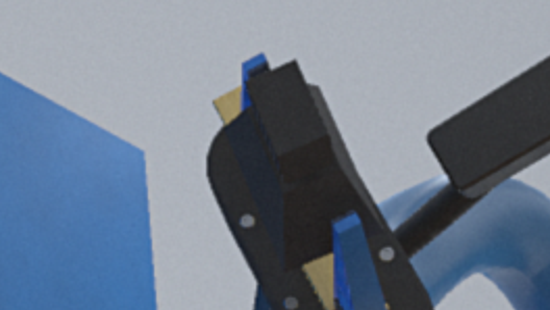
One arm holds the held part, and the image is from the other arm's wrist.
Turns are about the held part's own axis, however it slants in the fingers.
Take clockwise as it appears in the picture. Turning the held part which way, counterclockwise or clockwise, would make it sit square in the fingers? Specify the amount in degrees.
Counterclockwise, 5°
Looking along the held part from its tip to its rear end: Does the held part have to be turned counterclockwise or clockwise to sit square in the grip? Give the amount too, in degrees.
Counterclockwise, 5°
